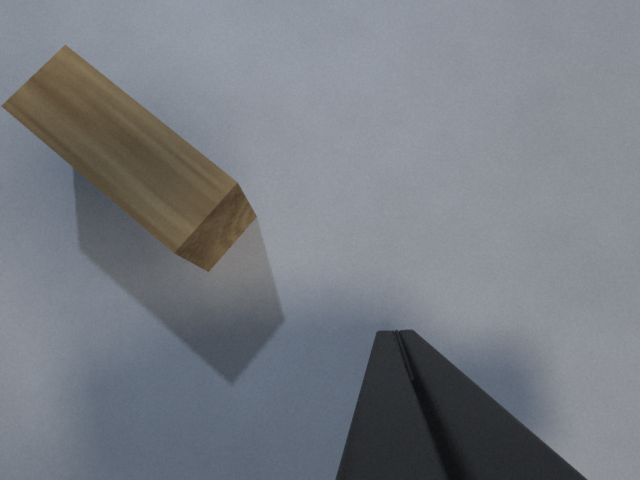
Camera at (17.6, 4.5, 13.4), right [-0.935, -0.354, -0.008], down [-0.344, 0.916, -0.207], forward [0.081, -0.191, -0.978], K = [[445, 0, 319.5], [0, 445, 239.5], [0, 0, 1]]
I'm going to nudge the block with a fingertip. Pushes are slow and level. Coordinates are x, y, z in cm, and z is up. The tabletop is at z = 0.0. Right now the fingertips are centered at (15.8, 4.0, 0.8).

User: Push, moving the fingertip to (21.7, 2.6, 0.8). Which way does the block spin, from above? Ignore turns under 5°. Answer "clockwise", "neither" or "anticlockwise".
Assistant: neither

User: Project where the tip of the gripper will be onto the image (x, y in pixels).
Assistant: (216, 219)

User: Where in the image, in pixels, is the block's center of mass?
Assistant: (142, 167)

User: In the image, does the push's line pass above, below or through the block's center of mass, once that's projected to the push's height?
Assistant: Through it
